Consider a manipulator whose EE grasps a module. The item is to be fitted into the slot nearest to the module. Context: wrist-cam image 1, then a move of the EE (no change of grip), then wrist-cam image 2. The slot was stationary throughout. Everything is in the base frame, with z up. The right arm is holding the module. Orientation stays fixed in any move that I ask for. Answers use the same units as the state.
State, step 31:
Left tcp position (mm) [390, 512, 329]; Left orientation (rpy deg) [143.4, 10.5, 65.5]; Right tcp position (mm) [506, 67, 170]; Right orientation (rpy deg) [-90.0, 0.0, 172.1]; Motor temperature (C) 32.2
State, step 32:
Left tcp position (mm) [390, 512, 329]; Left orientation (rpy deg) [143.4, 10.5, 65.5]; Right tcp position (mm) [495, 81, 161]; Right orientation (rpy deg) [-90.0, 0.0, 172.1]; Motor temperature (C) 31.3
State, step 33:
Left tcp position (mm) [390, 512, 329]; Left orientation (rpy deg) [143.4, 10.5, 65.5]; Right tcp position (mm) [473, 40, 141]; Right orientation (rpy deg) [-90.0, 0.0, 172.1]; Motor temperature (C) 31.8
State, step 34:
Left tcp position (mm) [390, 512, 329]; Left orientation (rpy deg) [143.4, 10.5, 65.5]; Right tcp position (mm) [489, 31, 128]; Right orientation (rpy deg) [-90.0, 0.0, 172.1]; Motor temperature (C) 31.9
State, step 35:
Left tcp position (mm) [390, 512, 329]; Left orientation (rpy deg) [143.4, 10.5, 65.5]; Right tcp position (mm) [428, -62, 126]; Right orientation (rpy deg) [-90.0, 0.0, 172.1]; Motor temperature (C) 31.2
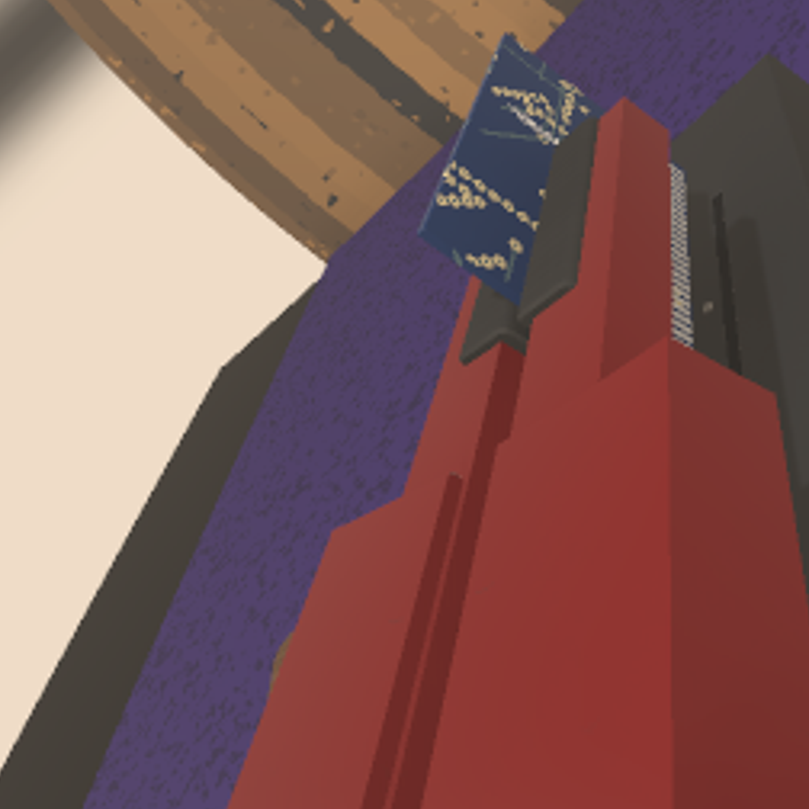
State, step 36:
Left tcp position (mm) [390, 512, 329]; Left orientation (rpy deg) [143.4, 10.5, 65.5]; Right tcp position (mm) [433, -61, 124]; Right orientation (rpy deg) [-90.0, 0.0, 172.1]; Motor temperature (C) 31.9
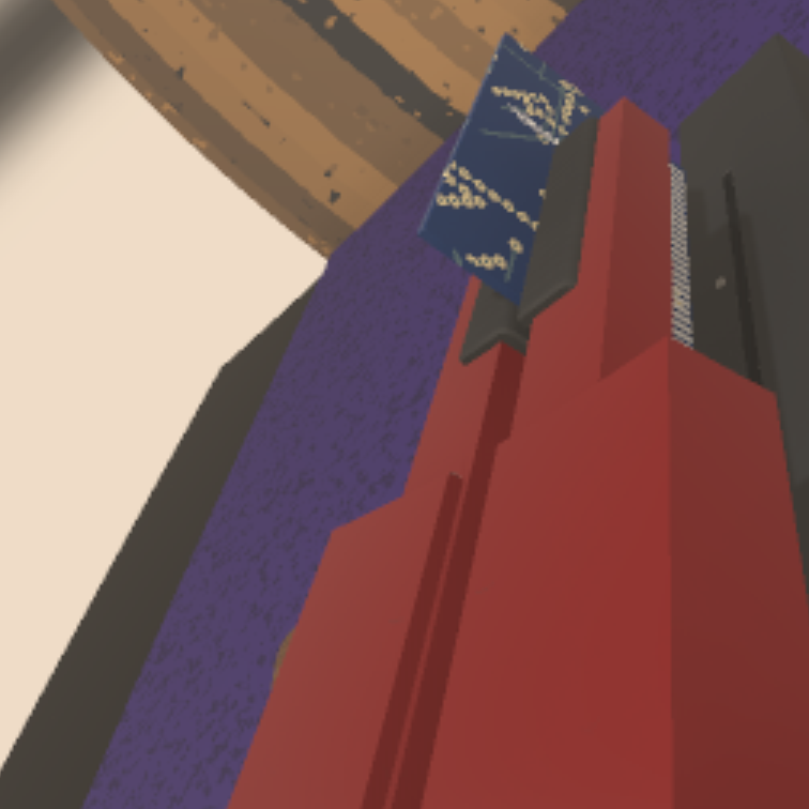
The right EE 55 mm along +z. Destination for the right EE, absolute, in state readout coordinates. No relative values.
[433, -61, 179]
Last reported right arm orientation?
[-90.0, 0.0, 172.1]
